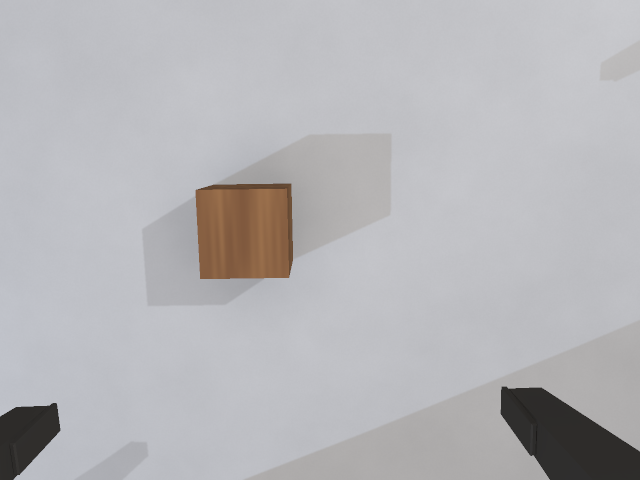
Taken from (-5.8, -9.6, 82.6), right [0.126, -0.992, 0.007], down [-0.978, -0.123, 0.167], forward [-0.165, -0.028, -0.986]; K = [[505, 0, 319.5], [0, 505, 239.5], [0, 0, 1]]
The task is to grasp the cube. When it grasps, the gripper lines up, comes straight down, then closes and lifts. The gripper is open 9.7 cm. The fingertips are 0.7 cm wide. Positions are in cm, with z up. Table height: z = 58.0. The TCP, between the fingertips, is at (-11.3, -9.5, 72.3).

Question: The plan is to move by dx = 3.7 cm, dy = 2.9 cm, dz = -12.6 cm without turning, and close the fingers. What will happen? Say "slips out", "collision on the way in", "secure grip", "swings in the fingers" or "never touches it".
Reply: secure grip

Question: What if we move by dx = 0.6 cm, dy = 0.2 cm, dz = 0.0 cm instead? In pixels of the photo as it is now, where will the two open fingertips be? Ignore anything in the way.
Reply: (52, 390) and (497, 373)

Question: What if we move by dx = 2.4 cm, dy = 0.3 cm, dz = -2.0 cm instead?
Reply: (92, 285) and (478, 270)

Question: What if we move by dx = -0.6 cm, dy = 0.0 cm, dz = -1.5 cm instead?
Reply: (88, 406) and (474, 391)
